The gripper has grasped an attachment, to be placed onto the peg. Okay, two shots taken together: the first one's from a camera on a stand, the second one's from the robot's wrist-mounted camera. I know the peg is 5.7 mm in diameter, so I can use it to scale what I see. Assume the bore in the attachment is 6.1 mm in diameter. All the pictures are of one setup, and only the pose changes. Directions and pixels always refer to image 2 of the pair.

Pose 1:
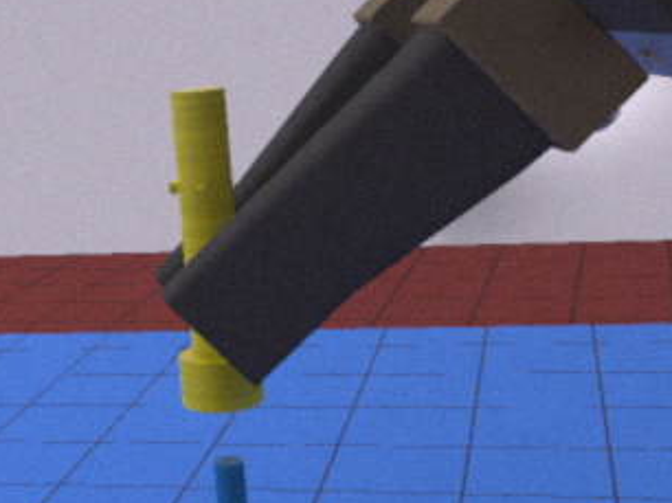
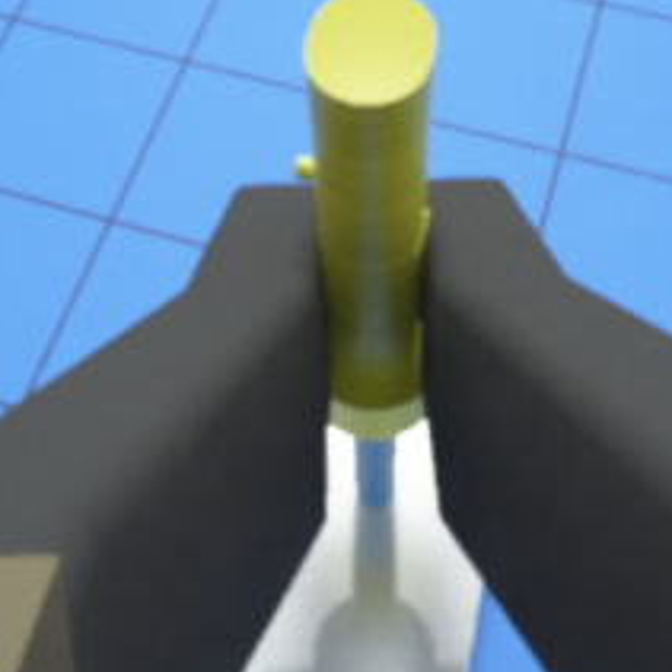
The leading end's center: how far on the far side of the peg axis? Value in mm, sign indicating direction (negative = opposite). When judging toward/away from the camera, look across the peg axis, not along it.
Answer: 0.0
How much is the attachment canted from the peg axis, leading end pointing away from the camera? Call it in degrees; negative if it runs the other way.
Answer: 0
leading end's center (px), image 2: [374, 373]

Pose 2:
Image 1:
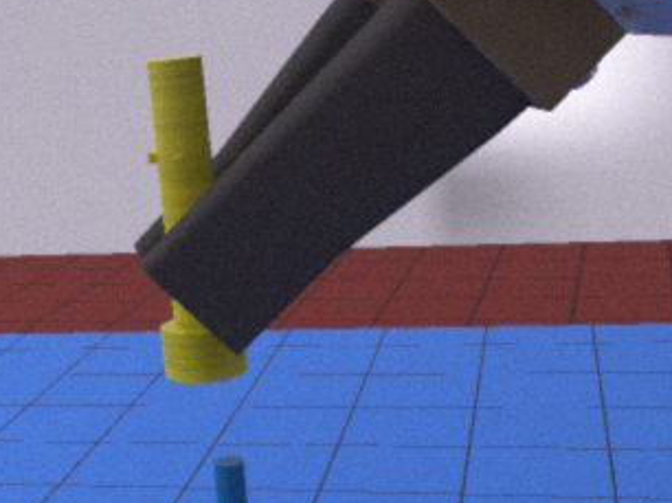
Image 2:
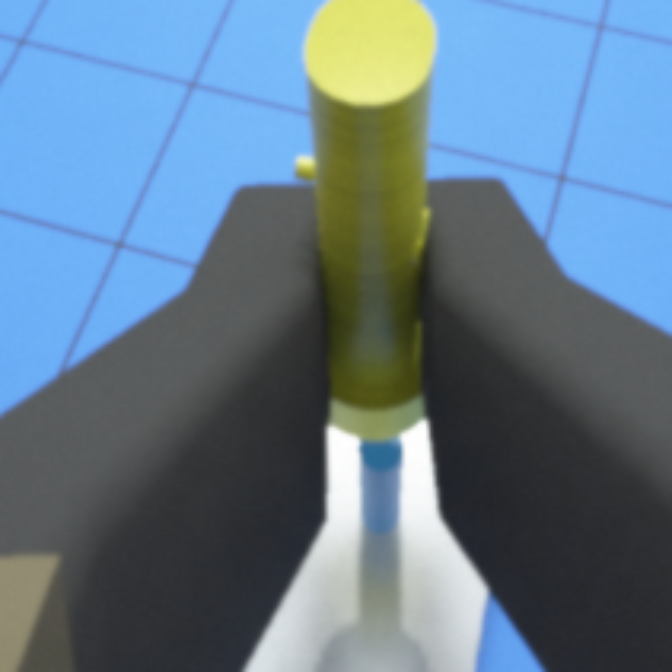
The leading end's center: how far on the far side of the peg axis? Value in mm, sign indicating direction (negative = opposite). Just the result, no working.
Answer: 2.6
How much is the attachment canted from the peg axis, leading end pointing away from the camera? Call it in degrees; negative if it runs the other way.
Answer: -1
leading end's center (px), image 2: [374, 373]

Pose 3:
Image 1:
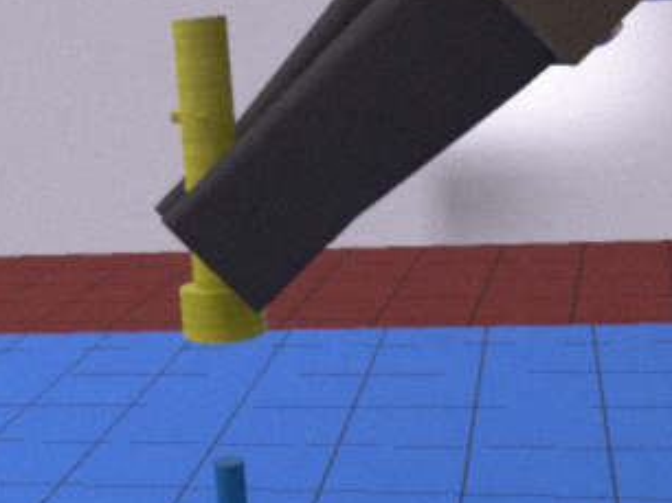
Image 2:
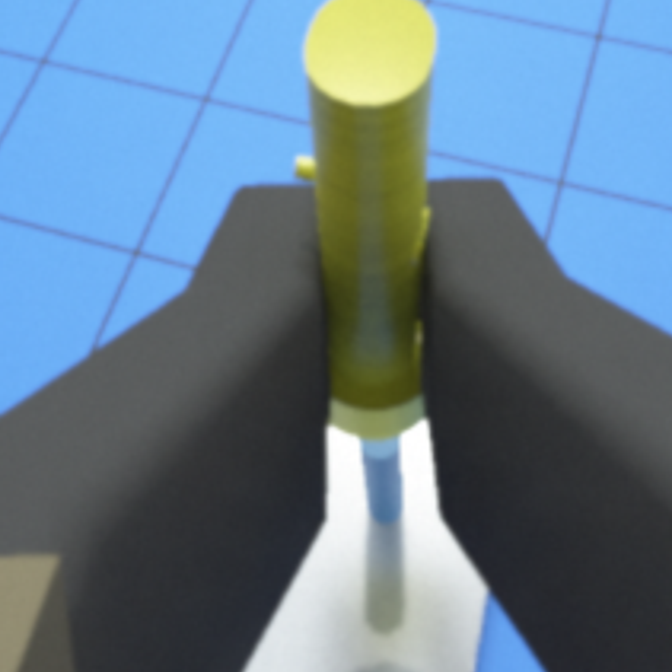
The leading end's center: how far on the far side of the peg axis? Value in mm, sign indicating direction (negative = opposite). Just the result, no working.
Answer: -1.4
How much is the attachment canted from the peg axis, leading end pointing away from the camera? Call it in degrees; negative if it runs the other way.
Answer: 0
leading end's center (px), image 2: [374, 373]

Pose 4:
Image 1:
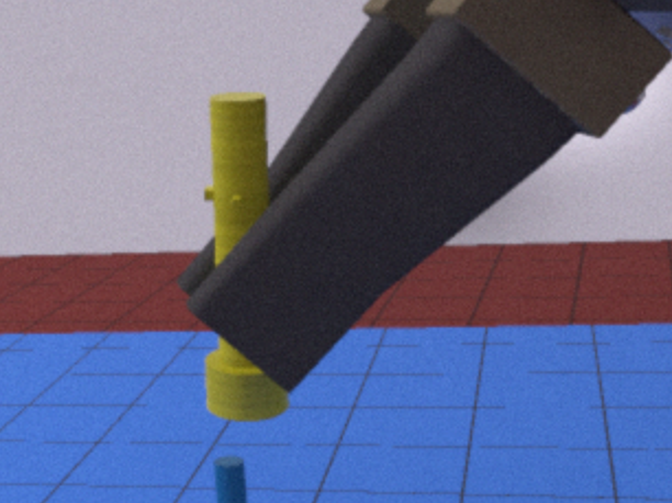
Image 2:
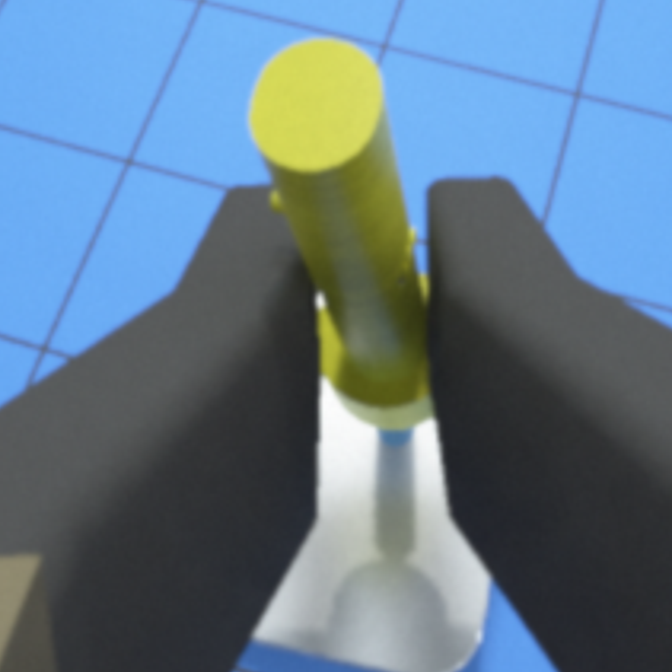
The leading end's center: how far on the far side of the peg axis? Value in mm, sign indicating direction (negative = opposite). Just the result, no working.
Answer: -4.4
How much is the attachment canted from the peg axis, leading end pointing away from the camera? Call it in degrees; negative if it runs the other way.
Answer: 2
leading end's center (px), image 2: [394, 361]

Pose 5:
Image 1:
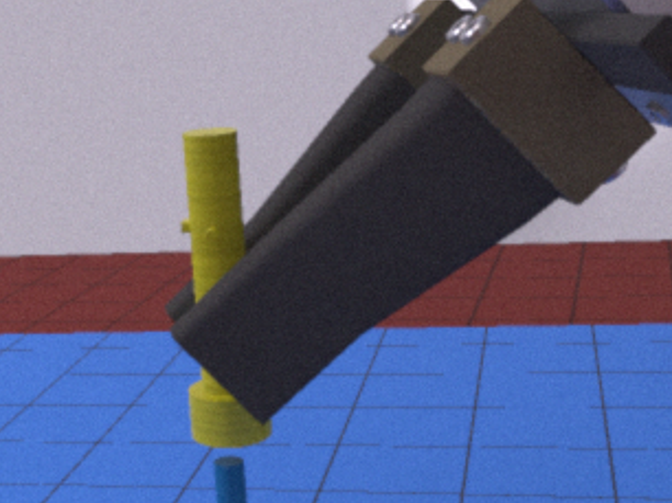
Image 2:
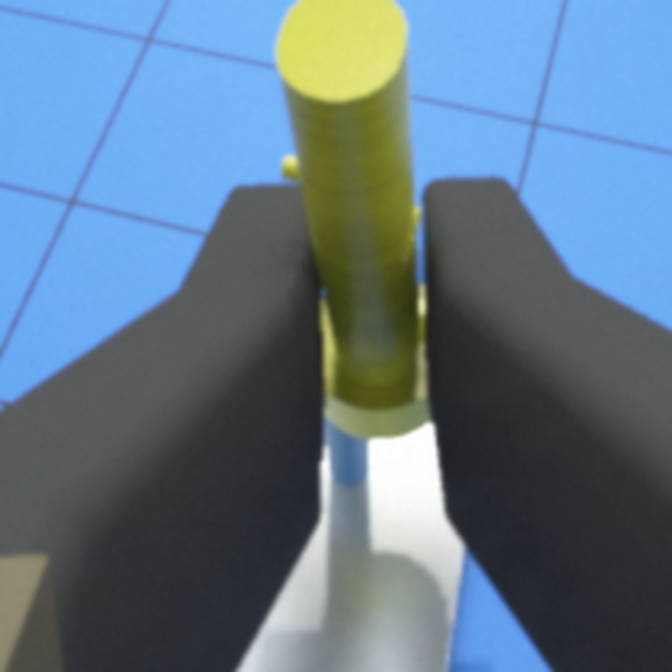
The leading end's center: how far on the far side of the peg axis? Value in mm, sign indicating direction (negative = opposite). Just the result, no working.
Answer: -1.4
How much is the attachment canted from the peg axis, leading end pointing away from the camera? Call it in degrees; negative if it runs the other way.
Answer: 0
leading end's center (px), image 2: [382, 374]

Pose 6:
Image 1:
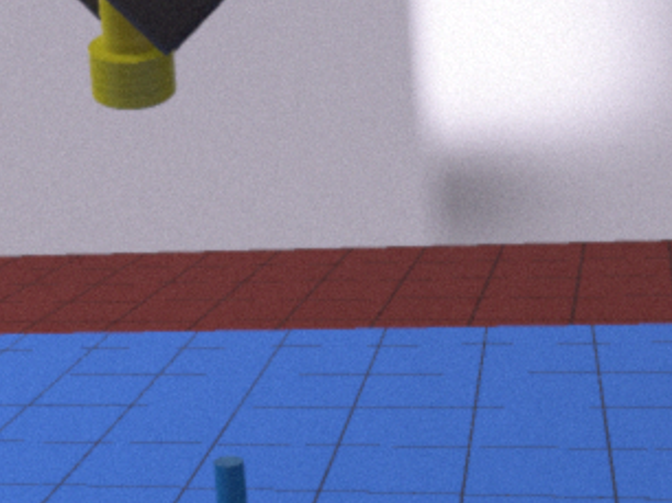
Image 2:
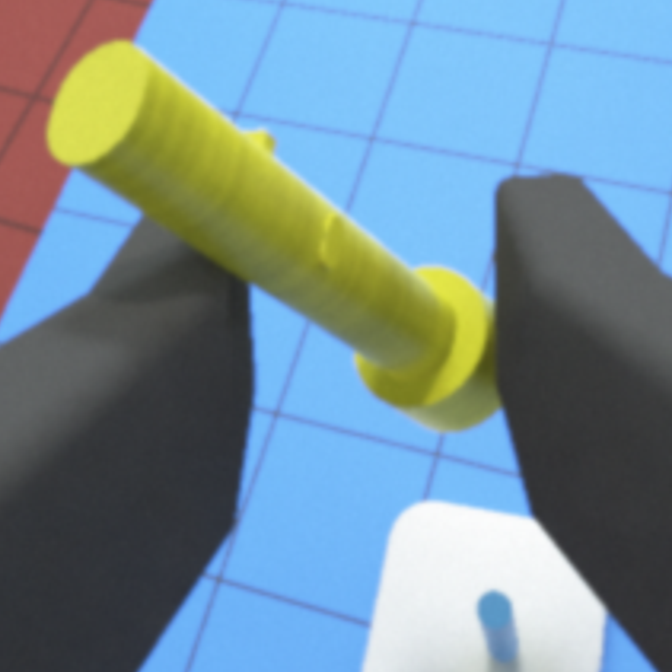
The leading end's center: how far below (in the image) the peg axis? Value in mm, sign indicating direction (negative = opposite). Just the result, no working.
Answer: -11.2
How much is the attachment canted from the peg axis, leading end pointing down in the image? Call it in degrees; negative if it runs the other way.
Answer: -1
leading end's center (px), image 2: [457, 364]
